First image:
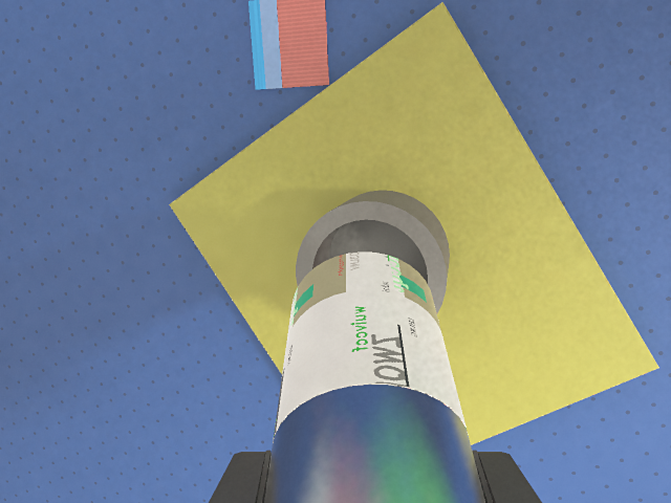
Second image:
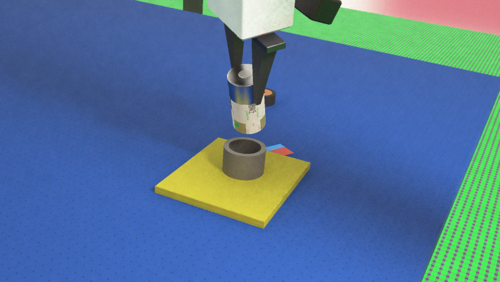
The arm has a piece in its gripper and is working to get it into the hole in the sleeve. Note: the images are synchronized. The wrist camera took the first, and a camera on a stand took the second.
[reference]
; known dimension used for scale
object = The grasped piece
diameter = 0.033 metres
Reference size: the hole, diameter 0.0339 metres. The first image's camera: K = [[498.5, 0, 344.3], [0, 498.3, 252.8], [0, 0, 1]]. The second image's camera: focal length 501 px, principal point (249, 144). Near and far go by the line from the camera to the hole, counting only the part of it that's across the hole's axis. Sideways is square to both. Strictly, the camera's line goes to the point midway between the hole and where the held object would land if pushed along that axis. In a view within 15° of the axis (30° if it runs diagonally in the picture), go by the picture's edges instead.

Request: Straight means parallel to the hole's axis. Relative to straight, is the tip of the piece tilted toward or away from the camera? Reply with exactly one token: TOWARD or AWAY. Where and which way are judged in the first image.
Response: TOWARD
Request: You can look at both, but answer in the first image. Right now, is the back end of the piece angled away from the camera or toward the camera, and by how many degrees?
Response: Away from the camera, 10 degrees
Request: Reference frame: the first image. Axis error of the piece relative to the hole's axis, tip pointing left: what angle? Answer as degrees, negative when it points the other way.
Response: 20
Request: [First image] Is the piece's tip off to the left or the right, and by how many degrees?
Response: The left, 20°
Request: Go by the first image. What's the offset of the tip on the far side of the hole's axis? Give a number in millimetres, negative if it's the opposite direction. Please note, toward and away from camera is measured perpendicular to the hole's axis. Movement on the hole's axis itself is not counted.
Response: -2.1
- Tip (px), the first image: (362, 311)
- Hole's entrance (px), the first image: (368, 277)
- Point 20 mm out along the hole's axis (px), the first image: (354, 299)
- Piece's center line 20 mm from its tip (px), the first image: (366, 373)
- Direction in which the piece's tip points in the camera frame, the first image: [0.00, -0.52, 0.85]
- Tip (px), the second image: (249, 122)
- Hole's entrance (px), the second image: (245, 146)
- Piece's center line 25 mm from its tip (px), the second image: (247, 104)
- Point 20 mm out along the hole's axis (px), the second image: (246, 128)
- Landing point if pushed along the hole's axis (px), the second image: (247, 147)
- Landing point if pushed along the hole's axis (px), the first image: (381, 277)
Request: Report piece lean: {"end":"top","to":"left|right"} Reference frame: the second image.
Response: {"end":"top","to":"left"}
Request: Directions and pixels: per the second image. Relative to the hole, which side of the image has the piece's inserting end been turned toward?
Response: Right
